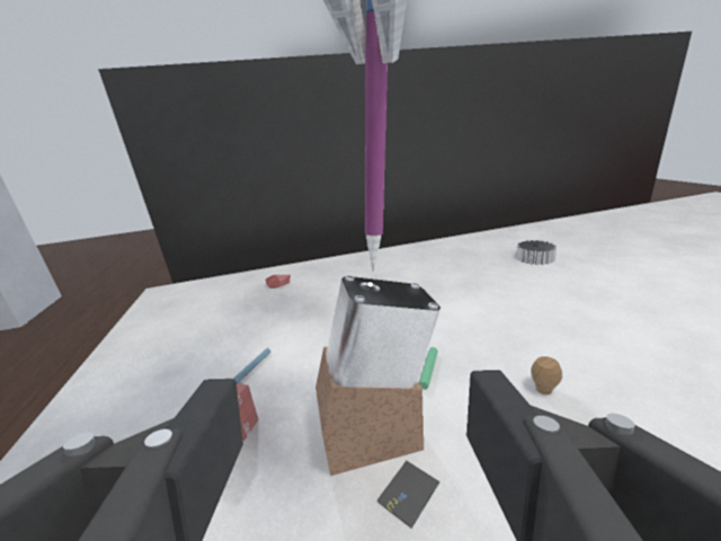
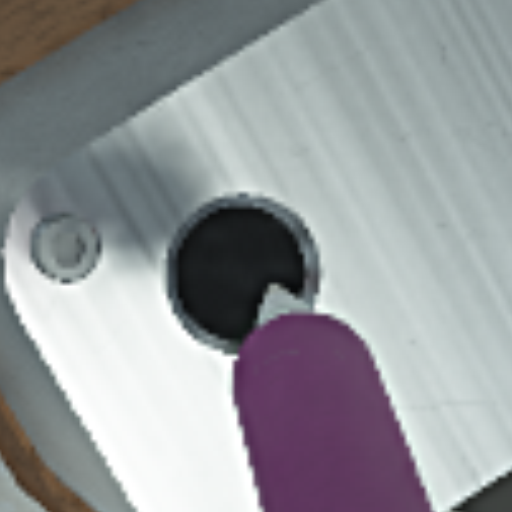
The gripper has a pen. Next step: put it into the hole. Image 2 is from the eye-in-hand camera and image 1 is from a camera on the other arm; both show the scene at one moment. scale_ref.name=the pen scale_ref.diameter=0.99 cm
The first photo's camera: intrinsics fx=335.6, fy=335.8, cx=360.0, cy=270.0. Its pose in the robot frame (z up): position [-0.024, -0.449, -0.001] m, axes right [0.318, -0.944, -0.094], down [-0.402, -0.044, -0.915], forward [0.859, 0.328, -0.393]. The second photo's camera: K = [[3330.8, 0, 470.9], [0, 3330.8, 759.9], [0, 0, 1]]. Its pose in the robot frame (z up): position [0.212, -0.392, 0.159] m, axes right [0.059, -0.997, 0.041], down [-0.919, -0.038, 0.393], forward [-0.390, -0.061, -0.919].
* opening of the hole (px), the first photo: (369, 287)
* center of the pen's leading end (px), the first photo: (373, 271)
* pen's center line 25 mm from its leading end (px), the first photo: (373, 230)
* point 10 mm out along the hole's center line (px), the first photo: (373, 271)
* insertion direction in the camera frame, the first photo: [-0.21, 0.92, 0.32]
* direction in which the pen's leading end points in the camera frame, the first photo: [0.00, 0.91, 0.42]
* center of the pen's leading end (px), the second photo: (274, 290)
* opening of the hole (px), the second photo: (243, 275)
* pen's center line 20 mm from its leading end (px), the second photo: (299, 368)
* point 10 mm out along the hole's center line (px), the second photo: (276, 289)
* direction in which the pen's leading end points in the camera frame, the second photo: [-0.14, -0.39, 0.91]
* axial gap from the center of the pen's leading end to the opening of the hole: 10.2 mm
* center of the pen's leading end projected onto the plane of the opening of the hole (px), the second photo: (240, 276)
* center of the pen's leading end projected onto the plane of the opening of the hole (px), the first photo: (369, 286)
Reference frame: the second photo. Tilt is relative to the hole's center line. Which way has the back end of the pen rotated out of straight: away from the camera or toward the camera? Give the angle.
Toward the camera, 5°
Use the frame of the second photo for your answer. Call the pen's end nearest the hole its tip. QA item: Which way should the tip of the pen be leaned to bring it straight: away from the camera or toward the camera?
The tip should be leaned 5° toward the camera.
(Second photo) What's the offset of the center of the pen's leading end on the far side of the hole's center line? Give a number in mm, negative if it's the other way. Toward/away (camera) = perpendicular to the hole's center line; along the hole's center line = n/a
-0.2
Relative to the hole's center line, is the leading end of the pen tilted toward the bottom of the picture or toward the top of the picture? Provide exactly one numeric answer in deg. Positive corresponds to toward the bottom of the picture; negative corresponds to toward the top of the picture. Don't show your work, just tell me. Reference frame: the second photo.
-12
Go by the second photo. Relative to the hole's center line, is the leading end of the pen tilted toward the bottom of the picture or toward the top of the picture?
up
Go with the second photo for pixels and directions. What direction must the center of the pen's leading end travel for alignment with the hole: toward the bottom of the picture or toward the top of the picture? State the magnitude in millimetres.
up, 0.2 mm
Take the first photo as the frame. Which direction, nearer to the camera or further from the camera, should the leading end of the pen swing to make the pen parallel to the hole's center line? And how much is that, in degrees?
nearer, 7°
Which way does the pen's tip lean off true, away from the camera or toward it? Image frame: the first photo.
Away
